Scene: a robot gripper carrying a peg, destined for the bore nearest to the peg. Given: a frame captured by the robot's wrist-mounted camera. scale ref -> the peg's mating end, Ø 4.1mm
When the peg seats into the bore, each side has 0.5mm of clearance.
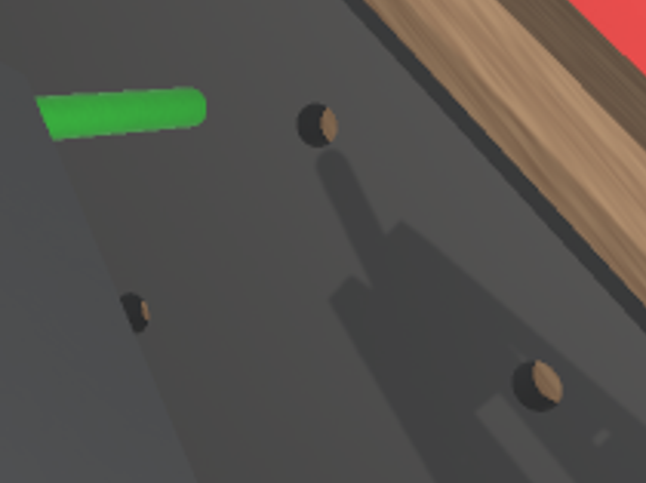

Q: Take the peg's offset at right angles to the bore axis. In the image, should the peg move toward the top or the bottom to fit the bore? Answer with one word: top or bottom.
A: bottom
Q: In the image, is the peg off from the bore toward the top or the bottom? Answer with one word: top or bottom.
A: top
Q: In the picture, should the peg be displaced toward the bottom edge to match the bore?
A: Yes
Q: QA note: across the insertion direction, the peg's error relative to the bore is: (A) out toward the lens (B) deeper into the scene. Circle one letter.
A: B
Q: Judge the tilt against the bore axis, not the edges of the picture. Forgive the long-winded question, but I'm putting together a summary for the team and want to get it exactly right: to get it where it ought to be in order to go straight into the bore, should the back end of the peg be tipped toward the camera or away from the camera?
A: Toward
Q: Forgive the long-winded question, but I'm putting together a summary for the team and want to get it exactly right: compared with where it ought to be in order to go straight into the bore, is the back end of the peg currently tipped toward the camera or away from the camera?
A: Away
